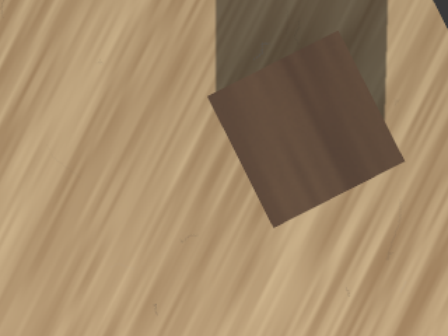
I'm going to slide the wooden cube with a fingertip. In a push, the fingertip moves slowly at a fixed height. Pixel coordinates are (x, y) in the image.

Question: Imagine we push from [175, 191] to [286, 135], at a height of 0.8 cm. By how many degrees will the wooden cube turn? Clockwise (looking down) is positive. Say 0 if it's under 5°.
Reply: 0
